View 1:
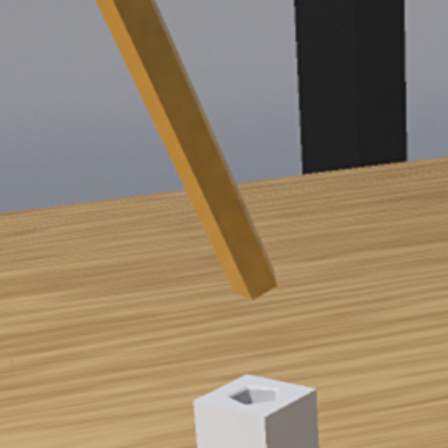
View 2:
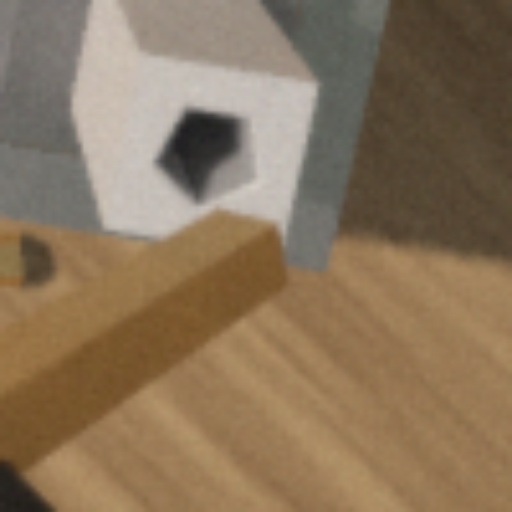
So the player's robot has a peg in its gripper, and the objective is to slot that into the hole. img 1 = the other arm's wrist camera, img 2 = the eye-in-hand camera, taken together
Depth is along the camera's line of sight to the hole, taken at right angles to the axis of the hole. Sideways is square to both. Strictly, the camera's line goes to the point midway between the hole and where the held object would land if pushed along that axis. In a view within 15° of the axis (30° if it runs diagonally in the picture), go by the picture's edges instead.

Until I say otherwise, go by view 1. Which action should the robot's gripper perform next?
Swing the peg's rear end 17 degrees right and 22 degrees away from the camera, pivoting on its tip. Roll it 4 degrees clockwise, as seen from its rear end. Move the peg 1.6 mm left and 1.3 mm away from the camera. Then push it straight in.
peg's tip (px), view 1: (256, 283)
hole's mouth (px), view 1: (255, 394)
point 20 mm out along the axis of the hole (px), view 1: (247, 285)
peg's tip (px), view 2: (241, 257)
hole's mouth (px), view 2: (210, 157)
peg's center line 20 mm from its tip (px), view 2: (145, 318)
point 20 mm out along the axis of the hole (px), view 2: (246, 230)
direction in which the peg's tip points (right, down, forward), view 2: [0.51, -0.13, 0.85]
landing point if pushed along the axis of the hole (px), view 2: (206, 179)
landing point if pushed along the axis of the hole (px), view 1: (264, 396)
